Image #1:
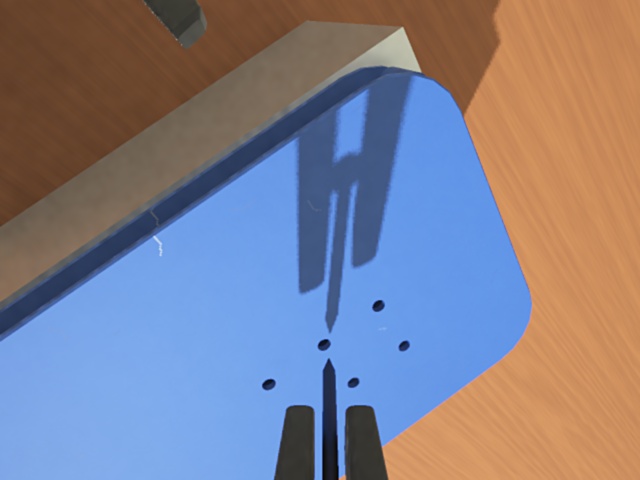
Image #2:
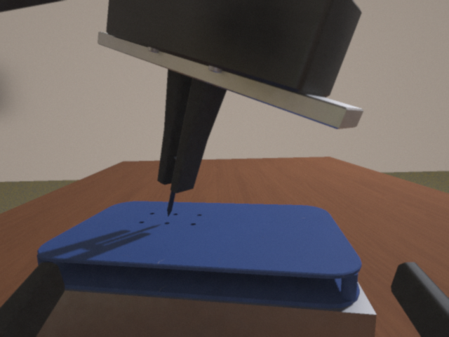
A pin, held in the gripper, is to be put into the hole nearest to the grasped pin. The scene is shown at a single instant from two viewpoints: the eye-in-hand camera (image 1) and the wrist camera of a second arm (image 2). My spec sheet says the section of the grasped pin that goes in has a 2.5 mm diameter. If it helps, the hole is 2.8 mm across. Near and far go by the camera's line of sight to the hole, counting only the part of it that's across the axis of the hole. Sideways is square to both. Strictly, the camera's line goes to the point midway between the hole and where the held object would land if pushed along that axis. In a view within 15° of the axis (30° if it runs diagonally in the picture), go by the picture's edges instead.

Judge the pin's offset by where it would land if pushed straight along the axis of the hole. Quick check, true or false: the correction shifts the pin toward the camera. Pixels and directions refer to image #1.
True
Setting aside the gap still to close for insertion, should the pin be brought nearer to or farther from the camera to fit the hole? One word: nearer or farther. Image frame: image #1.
nearer
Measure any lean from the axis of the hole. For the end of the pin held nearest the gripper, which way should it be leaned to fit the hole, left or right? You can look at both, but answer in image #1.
right
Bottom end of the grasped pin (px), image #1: (328, 358)
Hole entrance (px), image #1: (324, 344)
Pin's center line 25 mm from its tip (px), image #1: (330, 468)
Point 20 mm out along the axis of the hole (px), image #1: (365, 416)
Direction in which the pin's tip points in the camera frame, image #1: [0.00, -0.43, 0.90]
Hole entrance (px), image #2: (166, 223)
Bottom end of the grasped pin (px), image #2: (168, 216)
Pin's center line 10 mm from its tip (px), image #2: (171, 199)
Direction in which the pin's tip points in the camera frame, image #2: [-0.25, 0.90, 0.36]
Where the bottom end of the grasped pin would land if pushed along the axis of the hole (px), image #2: (168, 222)
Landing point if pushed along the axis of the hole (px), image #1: (323, 348)
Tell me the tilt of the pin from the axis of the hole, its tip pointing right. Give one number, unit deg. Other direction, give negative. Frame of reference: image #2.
-12
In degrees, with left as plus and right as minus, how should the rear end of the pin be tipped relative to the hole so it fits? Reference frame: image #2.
+12°
